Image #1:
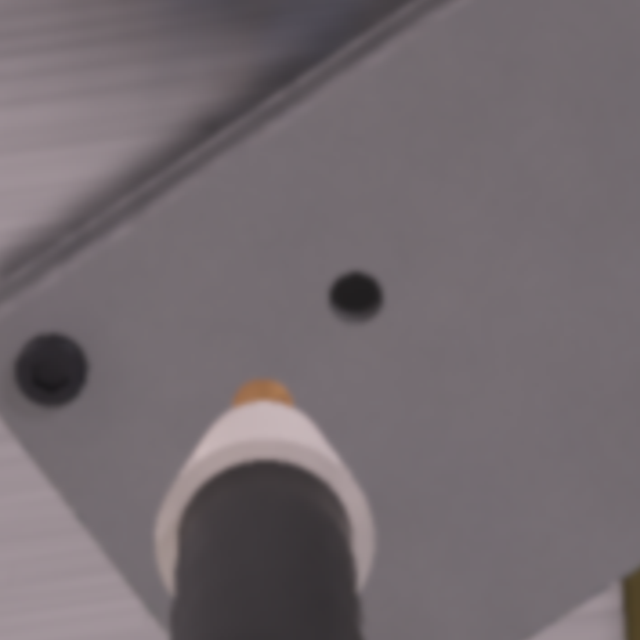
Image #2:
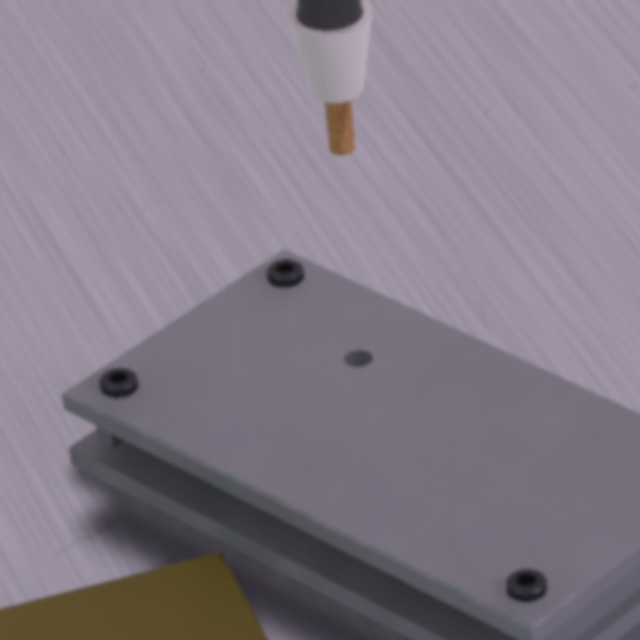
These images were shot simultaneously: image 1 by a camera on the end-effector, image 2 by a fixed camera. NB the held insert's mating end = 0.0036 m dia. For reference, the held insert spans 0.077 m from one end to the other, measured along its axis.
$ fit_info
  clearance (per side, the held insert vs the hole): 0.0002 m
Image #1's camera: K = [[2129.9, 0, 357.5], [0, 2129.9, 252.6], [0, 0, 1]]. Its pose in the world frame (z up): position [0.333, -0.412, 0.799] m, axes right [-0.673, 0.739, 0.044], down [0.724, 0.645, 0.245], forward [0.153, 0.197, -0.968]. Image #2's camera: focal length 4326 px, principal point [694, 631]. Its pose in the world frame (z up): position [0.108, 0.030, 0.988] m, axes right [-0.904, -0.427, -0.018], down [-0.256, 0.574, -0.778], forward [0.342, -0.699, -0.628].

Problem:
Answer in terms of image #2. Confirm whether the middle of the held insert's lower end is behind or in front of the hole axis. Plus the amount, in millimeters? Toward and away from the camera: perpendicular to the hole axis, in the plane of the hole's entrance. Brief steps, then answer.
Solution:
Image #2: tip at [342, 148], hole at [358, 358]
Image #1: tip at [262, 406], hole at [355, 298]
Let g be the gap along the axis, d the offset away from image #2's camera, and s the offset to the right in image #2
s ≈ 0.1 mm
In image #2 it looks 27.8 mm out along the axis: 0.82 g + 0.58 d = 27.8
In image #1 it looks -6.5 mm across the axis (right is positive): -0.94 d + 0.34 s = -6.5
Solving: g = 29.0 mm, d = 7.0 mm
Answer: Behind, 7.0 mm

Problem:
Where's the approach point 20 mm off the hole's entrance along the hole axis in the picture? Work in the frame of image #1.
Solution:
[369, 381]

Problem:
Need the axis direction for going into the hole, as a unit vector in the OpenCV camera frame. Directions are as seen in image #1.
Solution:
[-0.04, -0.25, 0.97]

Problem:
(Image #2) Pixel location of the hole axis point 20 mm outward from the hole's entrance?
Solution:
[348, 235]

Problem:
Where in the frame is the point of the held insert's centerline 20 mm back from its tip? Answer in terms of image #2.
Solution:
[330, 18]

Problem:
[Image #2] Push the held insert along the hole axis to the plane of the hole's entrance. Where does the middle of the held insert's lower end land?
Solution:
[357, 329]

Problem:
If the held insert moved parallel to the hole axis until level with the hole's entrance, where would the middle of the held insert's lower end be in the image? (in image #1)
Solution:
[262, 279]

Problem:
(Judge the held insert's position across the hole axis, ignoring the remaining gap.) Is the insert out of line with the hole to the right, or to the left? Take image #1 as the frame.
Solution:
left

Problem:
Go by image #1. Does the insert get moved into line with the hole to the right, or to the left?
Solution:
right
